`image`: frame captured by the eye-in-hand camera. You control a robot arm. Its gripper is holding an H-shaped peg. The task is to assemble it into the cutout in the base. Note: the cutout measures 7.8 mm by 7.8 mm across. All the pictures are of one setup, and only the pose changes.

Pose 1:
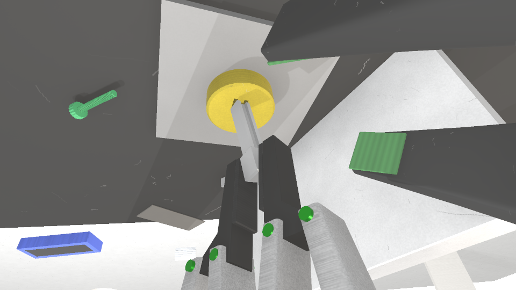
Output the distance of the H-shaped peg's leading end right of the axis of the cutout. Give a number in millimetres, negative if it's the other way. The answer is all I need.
0.0

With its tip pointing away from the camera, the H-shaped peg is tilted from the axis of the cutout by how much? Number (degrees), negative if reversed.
-6

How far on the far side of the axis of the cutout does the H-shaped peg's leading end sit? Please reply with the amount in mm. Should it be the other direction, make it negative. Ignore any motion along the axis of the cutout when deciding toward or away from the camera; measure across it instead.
0.0

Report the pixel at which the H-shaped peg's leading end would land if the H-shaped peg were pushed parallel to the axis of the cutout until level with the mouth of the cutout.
[239, 104]

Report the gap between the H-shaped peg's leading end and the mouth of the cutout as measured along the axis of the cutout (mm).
0.9

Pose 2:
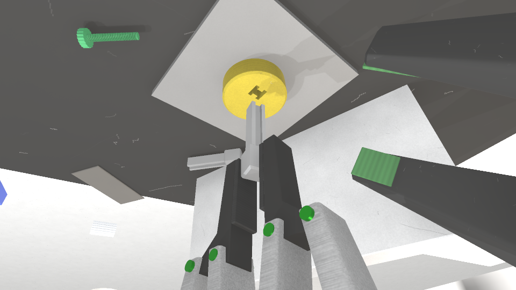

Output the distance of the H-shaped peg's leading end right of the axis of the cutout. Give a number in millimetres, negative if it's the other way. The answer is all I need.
-1.7

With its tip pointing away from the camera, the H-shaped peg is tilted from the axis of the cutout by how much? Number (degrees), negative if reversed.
0

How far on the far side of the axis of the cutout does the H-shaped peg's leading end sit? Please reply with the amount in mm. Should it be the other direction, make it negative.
0.6

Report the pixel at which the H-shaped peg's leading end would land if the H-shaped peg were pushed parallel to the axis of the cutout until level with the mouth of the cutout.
[254, 93]

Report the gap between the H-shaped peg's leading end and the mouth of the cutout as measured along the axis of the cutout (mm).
11.4

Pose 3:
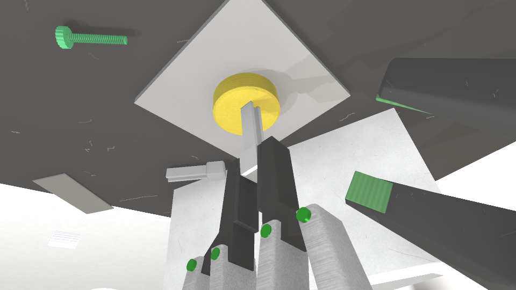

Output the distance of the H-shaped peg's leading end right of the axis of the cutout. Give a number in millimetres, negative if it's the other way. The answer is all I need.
0.0

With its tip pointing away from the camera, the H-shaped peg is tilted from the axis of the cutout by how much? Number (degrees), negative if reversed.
0

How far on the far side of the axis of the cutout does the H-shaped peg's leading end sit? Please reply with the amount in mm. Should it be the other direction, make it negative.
0.0

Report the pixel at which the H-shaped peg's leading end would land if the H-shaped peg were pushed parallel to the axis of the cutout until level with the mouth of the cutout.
[250, 108]

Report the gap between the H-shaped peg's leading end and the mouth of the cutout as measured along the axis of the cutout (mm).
0.2

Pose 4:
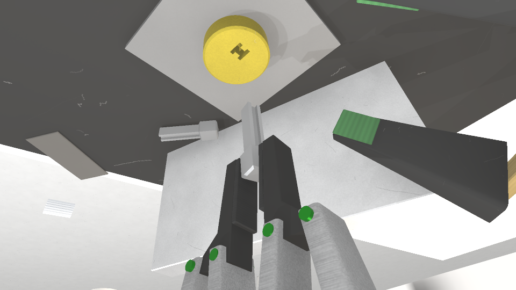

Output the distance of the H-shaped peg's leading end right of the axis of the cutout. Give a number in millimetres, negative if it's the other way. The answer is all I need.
2.8

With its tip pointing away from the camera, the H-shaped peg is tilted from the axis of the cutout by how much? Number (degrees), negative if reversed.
0

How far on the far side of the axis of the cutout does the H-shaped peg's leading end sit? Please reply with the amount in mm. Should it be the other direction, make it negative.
19.2

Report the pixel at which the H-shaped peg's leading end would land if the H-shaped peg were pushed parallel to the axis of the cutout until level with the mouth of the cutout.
[247, 79]

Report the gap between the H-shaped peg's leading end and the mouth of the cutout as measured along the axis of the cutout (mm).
25.4

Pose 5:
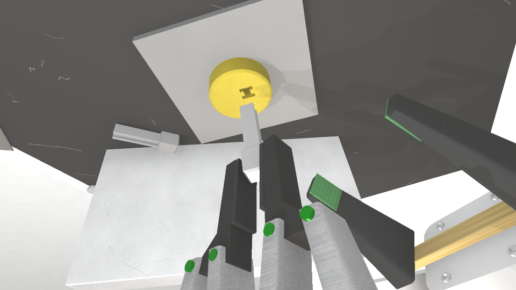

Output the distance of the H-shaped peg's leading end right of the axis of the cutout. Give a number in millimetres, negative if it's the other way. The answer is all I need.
-0.5

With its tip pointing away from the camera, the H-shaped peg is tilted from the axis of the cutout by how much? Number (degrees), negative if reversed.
0

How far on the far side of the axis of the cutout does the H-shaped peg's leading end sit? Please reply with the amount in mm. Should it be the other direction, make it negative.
-1.8

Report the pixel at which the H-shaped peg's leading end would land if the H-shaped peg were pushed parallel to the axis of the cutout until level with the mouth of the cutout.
[246, 90]

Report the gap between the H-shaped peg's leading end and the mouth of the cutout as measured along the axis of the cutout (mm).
15.8

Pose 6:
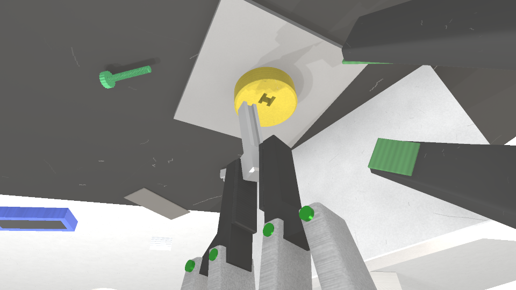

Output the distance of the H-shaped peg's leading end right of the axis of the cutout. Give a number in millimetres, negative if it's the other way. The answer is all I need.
-11.6

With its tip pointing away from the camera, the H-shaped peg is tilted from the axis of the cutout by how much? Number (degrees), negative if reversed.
-3

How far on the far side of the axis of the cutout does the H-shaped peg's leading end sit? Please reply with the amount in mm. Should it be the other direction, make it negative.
-5.5

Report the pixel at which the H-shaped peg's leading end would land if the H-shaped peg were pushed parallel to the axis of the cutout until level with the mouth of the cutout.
[246, 94]

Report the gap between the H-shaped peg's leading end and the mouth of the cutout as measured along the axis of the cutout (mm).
11.0

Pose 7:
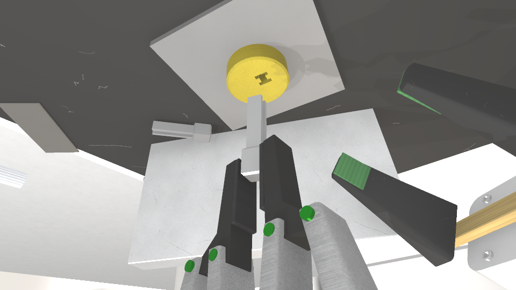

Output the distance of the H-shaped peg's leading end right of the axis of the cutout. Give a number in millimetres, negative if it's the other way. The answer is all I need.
-4.4

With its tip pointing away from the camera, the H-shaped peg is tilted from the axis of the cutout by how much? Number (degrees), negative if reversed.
-7

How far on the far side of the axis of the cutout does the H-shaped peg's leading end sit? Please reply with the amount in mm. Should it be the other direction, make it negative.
-6.1

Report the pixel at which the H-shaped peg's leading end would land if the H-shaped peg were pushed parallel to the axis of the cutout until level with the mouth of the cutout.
[255, 71]

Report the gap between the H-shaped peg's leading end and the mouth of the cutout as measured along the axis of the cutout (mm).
22.5

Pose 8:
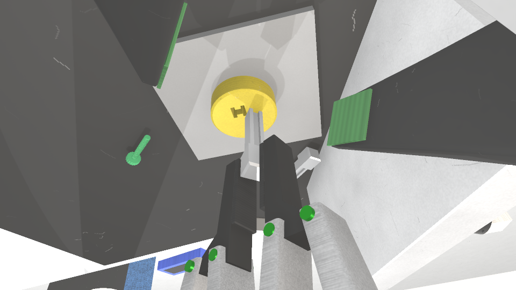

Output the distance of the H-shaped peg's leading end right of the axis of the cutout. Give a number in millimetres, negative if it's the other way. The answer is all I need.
8.0

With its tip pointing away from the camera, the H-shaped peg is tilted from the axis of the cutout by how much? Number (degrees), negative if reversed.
7

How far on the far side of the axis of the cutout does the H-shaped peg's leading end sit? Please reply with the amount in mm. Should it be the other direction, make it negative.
2.3

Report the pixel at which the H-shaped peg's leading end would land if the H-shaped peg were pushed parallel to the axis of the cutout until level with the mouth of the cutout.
[253, 113]

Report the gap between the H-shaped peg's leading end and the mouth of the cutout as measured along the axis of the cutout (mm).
0.8
